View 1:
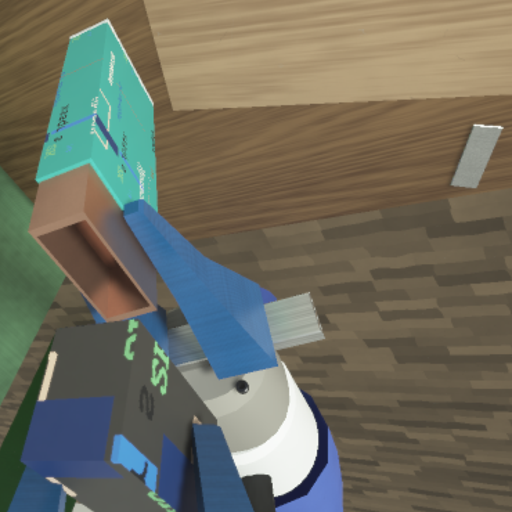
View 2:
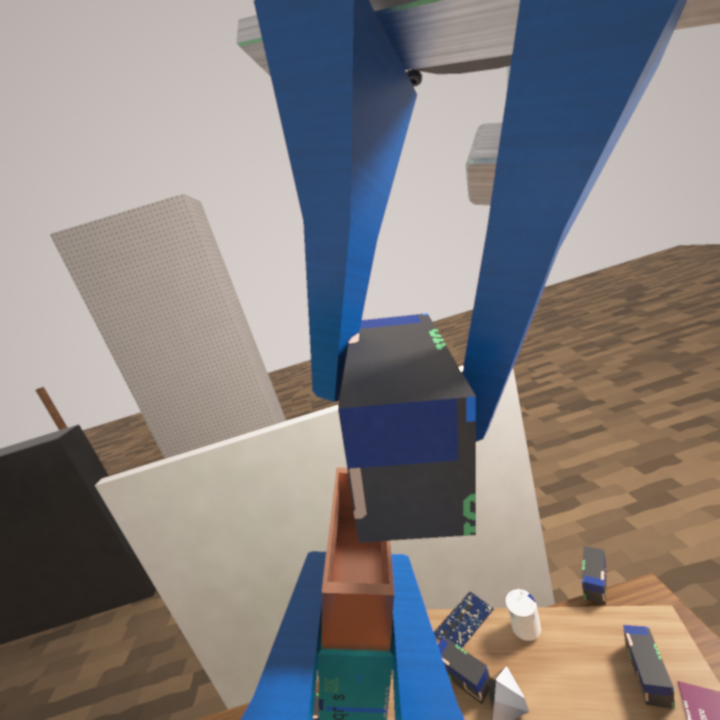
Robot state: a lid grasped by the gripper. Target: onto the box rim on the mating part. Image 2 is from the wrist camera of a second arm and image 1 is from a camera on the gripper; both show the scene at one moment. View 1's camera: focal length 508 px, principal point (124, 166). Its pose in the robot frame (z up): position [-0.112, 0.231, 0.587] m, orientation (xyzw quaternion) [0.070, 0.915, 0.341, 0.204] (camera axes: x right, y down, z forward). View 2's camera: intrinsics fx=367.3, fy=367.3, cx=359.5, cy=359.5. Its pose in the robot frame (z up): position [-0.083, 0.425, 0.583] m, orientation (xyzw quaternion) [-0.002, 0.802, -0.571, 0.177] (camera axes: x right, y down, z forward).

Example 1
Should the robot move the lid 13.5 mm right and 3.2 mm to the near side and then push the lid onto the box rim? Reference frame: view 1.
Not yet. That move goes the wrong way. Tilt the lid's back end 7 degrees right and 4 degrees to the near side, pivoting on its leading end. Shift the lid 13.5 mm left and 3.2 mm to the near side. Then guide it straight on.

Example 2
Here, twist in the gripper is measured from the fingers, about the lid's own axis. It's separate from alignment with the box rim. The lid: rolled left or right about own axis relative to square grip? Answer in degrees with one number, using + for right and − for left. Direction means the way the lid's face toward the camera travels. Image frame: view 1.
-26

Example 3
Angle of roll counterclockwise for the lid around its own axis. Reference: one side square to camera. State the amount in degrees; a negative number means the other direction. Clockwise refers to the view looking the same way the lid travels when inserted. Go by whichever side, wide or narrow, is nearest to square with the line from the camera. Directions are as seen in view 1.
28

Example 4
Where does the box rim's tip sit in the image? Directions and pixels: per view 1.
(97, 273)

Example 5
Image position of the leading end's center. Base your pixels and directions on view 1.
(143, 376)

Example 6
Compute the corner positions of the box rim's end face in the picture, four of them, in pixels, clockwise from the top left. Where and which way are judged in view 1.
(27, 231), (83, 211), (157, 310), (108, 323)

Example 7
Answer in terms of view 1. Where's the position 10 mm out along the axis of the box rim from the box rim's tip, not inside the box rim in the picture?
(94, 301)

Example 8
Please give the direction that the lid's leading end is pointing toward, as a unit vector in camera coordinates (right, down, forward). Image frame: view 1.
[0.15, -0.67, 0.73]

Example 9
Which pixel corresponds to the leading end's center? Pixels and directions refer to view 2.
(404, 455)

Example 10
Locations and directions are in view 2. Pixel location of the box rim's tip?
(359, 518)

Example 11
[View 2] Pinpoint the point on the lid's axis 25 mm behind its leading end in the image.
(396, 360)

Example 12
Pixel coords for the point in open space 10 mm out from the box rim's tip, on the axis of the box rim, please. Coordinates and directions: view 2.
(360, 491)

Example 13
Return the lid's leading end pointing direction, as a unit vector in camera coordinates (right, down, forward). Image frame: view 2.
[0.12, 0.93, 0.36]

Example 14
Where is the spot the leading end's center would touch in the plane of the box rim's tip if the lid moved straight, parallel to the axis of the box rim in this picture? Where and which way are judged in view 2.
(396, 545)

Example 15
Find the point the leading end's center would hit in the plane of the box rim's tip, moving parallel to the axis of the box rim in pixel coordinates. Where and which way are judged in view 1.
(142, 282)
